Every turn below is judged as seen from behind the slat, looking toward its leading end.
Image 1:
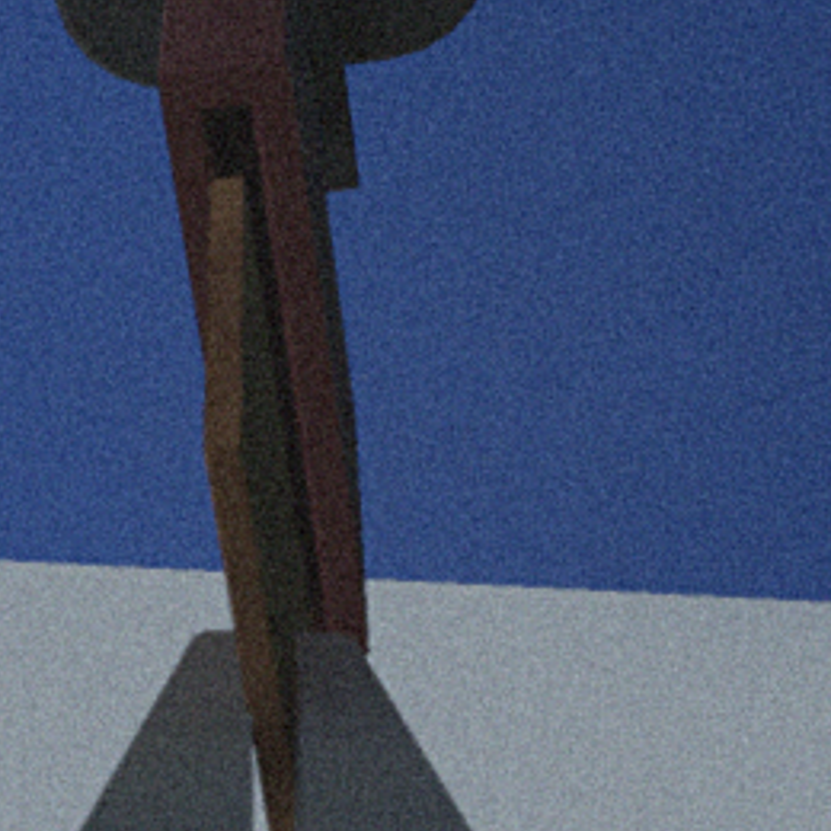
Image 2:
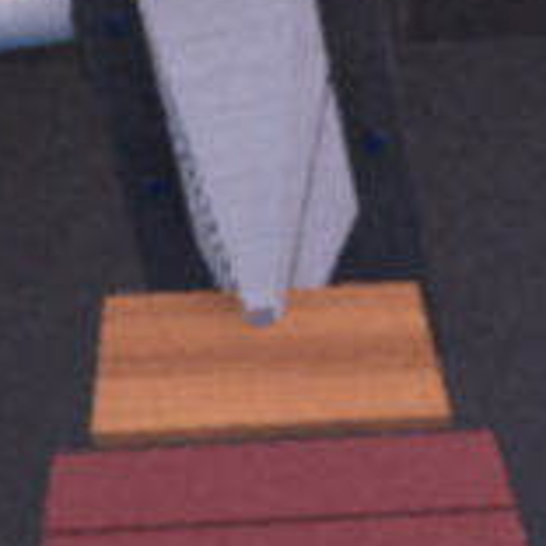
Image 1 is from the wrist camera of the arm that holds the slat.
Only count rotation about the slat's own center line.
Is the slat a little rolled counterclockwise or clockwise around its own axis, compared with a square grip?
Counterclockwise
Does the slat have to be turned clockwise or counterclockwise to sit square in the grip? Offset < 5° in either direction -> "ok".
Clockwise
